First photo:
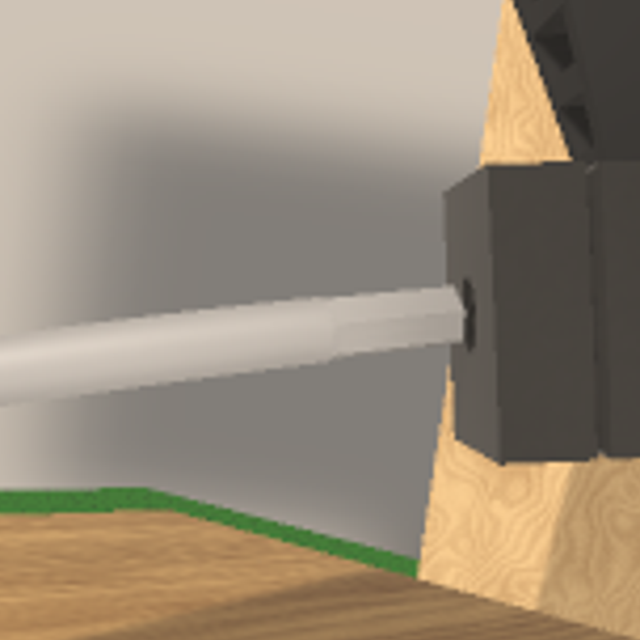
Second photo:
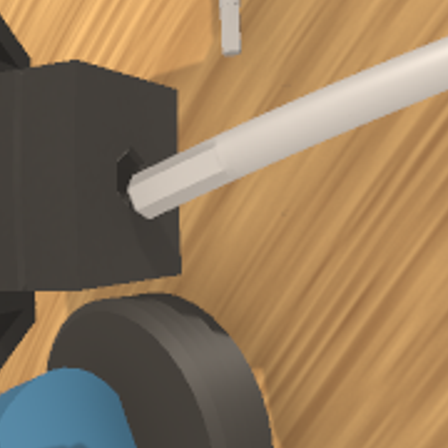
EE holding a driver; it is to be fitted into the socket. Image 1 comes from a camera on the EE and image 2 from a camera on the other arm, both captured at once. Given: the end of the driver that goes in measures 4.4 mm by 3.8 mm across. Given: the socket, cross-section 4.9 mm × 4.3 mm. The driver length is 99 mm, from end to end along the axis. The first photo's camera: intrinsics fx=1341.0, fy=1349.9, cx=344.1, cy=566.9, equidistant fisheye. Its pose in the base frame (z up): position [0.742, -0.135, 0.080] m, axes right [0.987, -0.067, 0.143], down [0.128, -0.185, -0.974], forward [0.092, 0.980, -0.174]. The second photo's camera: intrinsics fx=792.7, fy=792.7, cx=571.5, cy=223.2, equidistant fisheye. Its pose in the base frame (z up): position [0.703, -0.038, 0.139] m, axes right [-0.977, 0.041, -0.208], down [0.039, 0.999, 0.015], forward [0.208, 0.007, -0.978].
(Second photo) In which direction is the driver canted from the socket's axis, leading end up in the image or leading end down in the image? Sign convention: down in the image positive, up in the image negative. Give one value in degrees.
19

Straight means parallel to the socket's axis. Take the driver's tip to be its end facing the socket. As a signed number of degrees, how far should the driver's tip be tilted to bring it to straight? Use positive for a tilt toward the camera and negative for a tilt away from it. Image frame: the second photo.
-5°

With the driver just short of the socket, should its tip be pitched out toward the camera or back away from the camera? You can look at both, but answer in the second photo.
Back away from the camera

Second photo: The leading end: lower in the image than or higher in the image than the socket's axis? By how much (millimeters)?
Lower, 2 mm

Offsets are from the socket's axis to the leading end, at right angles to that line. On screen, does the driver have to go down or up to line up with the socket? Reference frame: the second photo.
Up

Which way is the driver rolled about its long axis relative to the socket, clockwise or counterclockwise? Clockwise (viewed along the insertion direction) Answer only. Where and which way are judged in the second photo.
Counterclockwise
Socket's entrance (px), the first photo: [469, 315]
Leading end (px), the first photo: [454, 315]
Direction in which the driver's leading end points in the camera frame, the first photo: [0.92, -0.17, 0.36]
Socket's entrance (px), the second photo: [131, 178]
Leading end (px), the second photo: [138, 198]
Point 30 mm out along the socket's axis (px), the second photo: [438, 158]
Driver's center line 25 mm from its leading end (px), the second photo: [376, 92]
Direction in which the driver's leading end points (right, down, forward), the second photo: [-0.93, 0.37, -0.04]
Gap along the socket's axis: 1 mm
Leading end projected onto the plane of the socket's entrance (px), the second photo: [132, 199]
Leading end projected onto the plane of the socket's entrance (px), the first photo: [464, 314]
